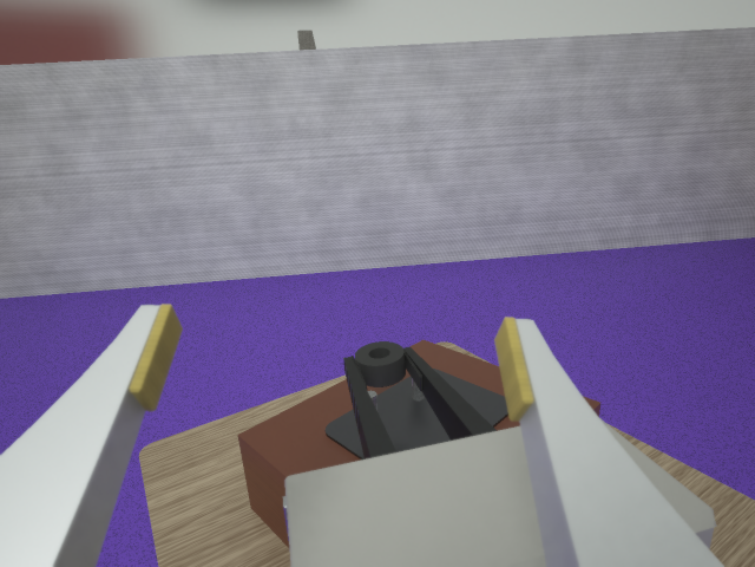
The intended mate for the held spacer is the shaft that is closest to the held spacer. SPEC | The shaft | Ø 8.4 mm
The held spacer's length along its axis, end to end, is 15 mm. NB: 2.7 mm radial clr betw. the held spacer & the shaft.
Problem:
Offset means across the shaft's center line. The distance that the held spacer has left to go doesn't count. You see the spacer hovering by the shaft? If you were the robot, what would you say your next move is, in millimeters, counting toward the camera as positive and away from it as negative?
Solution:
+2.6 mm

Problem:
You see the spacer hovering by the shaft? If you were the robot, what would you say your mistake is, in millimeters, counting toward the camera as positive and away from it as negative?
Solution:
-2.6 mm

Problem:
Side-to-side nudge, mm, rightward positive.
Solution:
-8.4 mm

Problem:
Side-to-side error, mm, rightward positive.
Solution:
8.4 mm

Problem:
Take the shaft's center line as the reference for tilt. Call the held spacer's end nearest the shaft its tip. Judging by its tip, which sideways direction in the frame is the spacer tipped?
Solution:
Right

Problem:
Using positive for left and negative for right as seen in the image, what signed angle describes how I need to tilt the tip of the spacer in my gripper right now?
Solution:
3°

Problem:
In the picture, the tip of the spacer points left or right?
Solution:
right
